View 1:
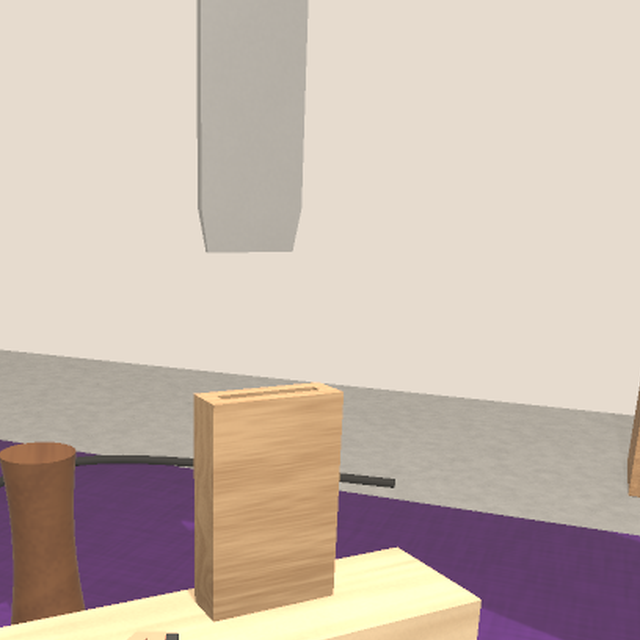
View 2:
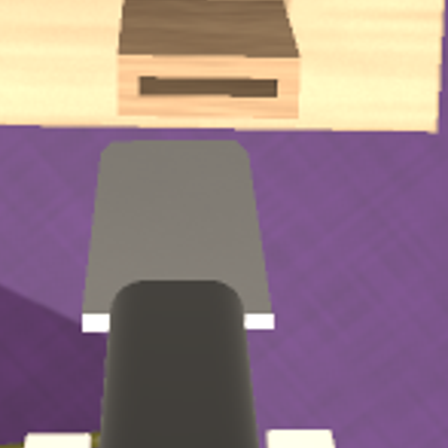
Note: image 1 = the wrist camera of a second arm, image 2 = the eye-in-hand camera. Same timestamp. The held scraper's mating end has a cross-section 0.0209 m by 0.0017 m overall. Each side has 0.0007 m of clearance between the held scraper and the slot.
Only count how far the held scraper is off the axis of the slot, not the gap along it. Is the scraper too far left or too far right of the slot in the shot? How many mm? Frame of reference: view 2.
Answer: Left, 5.6 mm

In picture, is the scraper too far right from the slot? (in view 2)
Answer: No

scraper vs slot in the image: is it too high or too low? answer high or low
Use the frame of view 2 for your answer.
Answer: low

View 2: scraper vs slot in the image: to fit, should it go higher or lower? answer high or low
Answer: high
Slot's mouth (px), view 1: x=269, y=392
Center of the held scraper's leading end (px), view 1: x=250, y=252
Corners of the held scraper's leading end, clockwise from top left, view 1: x=206, y=252, x=290, y=251, x=292, y=251, x=207, y=252
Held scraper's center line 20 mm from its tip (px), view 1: x=251, y=138
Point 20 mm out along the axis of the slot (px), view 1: x=271, y=293
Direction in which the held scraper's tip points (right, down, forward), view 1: [-0.02, 0.95, 0.31]
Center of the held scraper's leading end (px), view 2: x=174, y=143
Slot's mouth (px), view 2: x=208, y=87
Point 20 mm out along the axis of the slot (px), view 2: x=211, y=120
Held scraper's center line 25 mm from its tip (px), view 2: x=175, y=195
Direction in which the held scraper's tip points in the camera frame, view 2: [-0.01, -0.27, 0.96]
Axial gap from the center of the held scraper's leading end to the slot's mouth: 28.0 mm
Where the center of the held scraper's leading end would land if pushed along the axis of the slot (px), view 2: x=173, y=95
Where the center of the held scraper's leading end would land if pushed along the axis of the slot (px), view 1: x=248, y=396

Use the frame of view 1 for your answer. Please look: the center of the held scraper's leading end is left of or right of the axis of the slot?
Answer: Left

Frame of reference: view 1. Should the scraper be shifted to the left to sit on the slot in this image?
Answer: No
